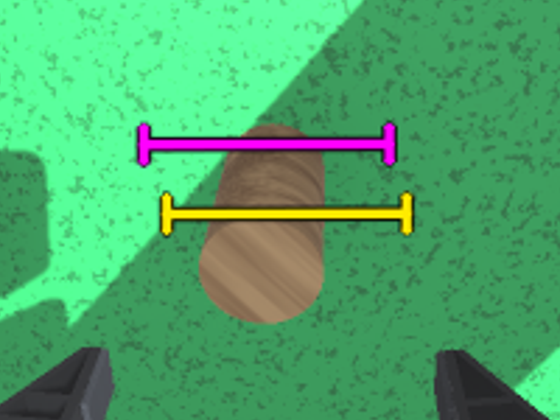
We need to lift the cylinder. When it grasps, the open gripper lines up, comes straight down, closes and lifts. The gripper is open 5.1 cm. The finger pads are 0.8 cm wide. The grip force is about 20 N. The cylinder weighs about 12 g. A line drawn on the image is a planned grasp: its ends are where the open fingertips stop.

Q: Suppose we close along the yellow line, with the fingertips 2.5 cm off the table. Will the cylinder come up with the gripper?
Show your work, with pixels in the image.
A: Open fingertips: (166, 214) and (406, 213)
Way in: clear.
The fingers overlap it by 2.2 cm from their tips.
Width at the pads: 2.3 cm
Once gripped, the pads press on it head-on.
Weight: about 12 g
Center of mass: (268, 215), 0.1 cm horizontally from the middle of where it's gripped
The pads can hold that.
Answer: Yes.
